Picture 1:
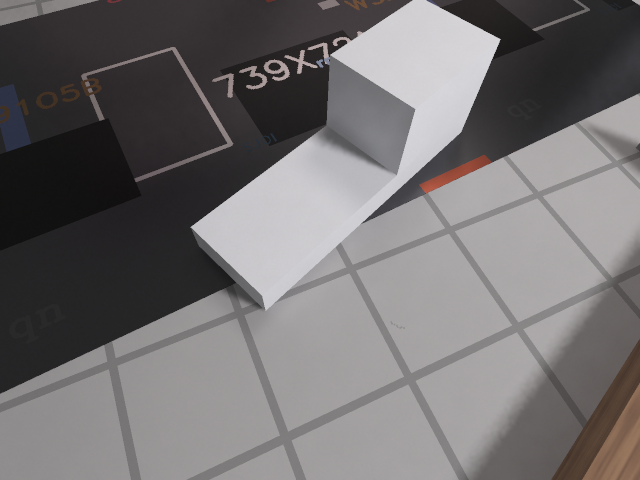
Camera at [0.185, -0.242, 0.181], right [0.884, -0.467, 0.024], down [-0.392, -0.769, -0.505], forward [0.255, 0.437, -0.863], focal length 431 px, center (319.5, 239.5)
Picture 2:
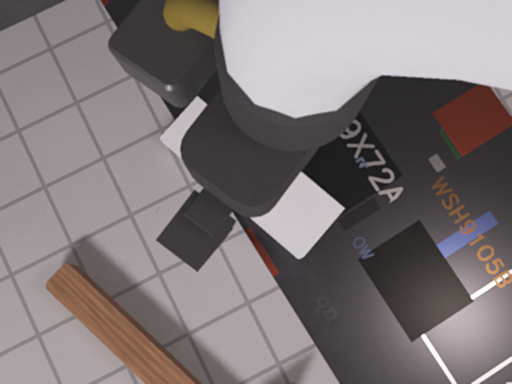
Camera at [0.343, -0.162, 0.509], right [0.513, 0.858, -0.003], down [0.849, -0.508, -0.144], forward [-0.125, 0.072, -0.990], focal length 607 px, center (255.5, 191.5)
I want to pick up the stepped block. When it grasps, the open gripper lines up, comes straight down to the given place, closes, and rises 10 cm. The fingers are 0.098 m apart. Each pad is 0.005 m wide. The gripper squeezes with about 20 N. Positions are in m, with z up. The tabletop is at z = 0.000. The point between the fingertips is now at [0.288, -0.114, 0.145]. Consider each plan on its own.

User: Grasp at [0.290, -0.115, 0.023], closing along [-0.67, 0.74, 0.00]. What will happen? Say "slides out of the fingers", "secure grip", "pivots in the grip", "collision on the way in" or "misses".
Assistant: secure grip

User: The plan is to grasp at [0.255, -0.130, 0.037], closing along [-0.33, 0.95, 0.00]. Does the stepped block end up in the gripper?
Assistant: No.

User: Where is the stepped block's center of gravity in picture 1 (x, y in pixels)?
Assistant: [375, 129]
